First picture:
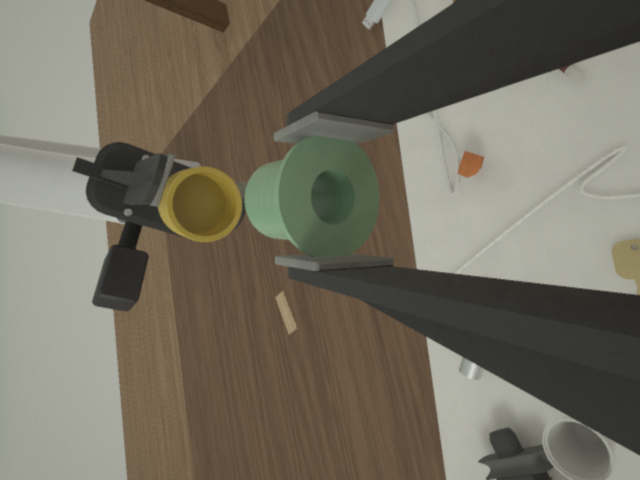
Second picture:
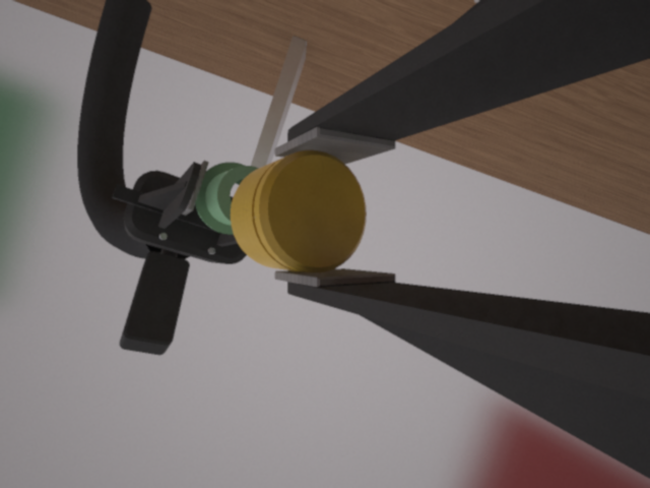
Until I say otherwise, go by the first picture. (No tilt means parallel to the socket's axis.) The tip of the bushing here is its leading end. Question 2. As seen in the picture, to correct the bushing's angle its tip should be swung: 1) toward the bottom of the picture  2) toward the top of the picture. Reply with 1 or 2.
2
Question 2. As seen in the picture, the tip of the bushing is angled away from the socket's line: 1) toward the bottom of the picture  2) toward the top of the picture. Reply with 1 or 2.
1
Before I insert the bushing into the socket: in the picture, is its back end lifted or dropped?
Lifted
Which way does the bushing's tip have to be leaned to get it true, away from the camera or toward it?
Away
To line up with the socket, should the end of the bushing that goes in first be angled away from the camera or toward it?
away
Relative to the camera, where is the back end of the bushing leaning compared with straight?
Away from the camera
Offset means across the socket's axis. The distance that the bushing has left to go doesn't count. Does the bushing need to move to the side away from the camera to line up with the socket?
No
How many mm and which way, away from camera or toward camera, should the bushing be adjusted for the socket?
13 mm toward the camera.
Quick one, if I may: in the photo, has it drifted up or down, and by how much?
Up, 3 mm
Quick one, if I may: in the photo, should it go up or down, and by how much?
Down, 3 mm
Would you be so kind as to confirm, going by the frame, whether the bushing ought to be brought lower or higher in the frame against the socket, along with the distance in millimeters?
Lower, 3 mm
